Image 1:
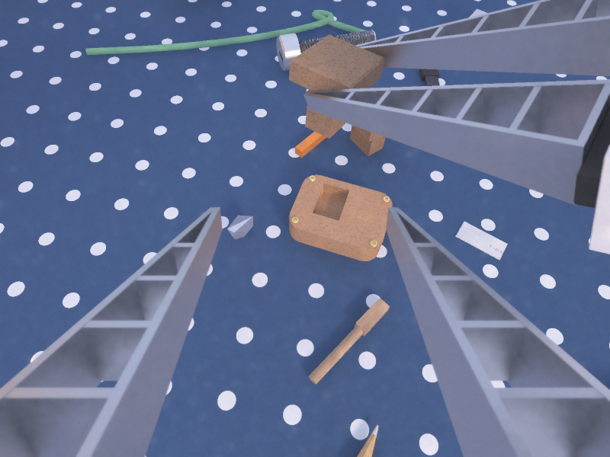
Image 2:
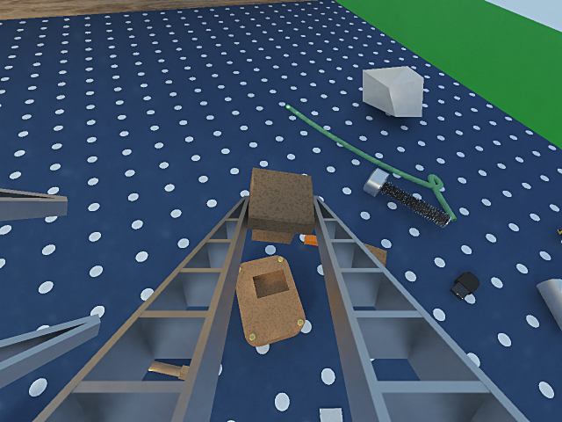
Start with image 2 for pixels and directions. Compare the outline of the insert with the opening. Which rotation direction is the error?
Clockwise
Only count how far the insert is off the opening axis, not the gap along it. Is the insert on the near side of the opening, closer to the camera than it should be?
No
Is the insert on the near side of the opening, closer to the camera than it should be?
No
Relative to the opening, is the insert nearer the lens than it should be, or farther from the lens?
Farther
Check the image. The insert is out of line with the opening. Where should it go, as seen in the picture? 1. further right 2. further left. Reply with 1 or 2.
1
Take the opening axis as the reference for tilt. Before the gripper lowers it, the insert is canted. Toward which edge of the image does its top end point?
Right
